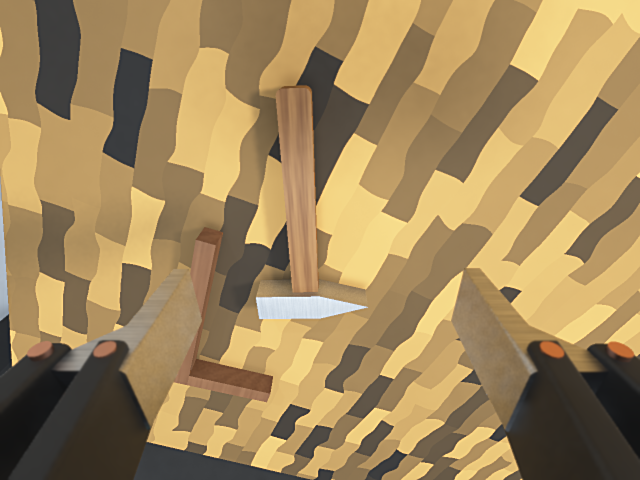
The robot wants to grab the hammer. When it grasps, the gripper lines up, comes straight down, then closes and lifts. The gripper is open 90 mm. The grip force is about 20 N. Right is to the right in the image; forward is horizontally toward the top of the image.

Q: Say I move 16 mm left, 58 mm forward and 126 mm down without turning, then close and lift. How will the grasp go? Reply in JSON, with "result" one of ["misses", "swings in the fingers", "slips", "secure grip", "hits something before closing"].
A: {"result": "swings in the fingers"}

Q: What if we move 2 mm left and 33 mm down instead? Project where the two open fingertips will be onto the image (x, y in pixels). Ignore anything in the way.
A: [217, 247] and [425, 246]

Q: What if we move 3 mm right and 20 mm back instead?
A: [214, 338] and [454, 338]
